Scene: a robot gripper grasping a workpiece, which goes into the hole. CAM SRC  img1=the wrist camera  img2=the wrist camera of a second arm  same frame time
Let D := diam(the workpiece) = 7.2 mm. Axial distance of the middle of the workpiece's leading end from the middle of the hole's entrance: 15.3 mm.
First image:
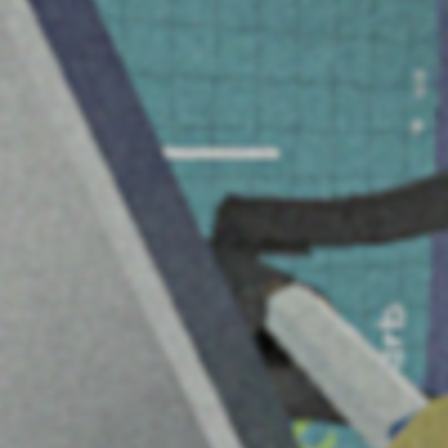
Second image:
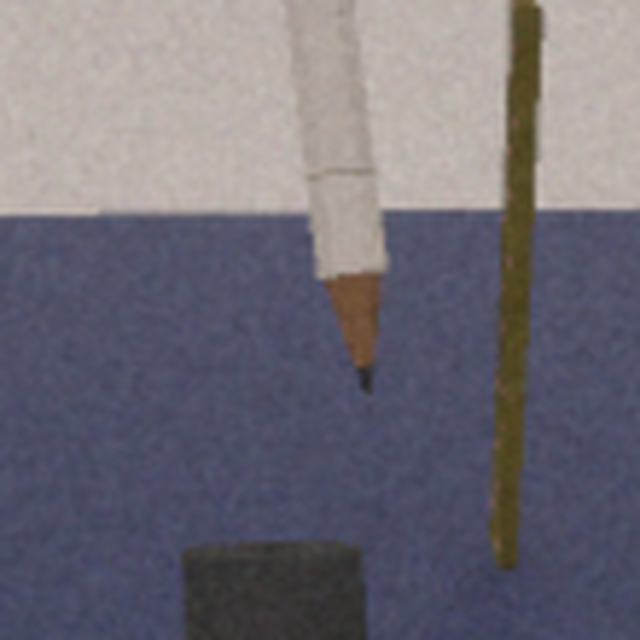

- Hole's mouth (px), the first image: (280, 343)
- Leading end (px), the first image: (269, 286)
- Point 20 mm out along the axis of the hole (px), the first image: (319, 371)
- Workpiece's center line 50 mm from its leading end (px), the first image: (389, 413)
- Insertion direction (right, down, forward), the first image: [-0.39, -0.19, 0.90]
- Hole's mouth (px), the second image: (272, 547)
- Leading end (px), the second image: (368, 395)
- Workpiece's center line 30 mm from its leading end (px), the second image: (331, 102)
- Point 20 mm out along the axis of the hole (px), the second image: (267, 350)
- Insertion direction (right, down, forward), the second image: [0.02, 0.99, 0.14]
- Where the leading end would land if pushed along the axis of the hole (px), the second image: (370, 541)
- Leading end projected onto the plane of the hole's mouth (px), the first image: (242, 270)
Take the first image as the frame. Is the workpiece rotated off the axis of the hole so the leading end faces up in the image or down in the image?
Up
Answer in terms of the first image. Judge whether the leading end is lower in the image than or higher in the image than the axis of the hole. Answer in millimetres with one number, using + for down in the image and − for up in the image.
-10.7
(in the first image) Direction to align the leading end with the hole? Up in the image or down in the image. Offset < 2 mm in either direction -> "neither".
Down
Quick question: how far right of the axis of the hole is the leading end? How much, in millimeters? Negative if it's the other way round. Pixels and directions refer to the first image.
-5.0
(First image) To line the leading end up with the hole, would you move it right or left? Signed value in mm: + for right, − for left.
5.0
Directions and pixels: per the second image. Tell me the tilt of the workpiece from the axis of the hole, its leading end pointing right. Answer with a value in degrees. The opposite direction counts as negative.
6
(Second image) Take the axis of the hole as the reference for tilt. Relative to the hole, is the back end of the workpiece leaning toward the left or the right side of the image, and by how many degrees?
Toward the left side, 6 degrees
